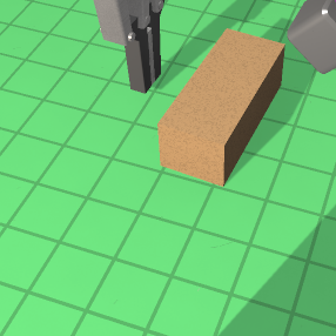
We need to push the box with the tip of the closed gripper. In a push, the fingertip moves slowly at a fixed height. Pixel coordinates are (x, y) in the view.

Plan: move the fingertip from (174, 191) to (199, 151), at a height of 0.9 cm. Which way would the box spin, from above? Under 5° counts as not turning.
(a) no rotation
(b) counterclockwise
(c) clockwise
a
